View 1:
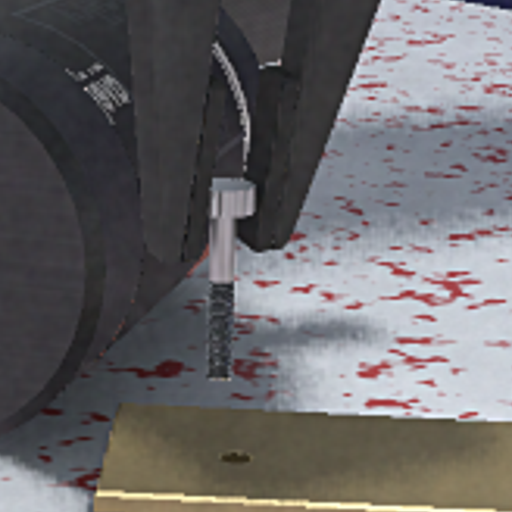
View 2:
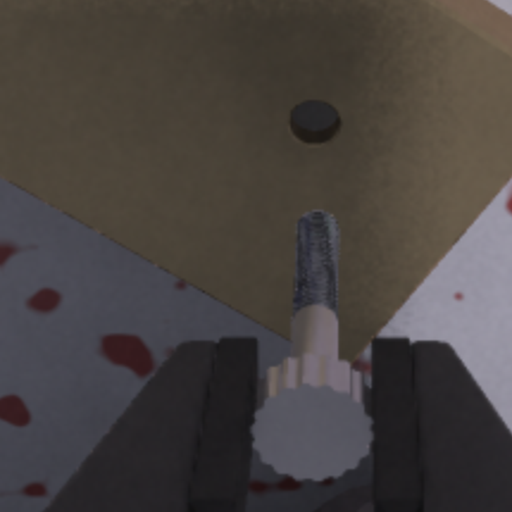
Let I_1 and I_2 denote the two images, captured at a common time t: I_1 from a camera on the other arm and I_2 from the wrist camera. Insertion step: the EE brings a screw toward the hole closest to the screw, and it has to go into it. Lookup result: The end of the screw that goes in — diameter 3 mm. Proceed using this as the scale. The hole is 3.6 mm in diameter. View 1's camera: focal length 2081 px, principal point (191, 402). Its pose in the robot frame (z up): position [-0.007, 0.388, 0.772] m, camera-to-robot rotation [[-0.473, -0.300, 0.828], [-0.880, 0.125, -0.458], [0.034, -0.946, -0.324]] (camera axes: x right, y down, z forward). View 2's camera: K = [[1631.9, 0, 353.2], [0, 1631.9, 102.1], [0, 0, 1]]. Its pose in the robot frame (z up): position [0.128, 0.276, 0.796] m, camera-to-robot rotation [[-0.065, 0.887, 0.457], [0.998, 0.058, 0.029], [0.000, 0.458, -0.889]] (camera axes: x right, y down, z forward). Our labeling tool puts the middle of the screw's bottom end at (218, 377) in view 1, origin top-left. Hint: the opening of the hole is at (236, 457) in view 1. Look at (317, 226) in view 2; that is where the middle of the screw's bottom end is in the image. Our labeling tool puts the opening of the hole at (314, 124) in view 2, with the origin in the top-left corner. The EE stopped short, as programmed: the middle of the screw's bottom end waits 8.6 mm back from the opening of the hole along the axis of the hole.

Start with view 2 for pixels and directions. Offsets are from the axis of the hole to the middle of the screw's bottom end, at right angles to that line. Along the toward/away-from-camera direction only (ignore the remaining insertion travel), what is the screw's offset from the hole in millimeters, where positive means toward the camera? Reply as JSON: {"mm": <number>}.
{"mm": -3.6}

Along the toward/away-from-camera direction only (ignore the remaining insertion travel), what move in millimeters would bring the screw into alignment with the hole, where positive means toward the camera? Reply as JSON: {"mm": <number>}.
{"mm": 3.6}

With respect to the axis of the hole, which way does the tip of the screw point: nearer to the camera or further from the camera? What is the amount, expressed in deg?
1° nearer
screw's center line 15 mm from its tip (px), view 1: (222, 248)
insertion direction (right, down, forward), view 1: [-0.03, 0.95, 0.32]
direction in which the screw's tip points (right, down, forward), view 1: [-0.02, 0.95, 0.31]
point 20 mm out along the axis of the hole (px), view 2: (307, 273)
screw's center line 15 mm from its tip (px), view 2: (314, 357)
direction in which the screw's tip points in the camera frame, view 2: [0.00, -0.47, 0.88]
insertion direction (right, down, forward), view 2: [0.00, -0.46, 0.89]
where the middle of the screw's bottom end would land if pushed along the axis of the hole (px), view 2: (320, 166)
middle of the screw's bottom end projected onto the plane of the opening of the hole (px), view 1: (216, 448)

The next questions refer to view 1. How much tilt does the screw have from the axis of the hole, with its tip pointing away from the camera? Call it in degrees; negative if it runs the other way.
-1
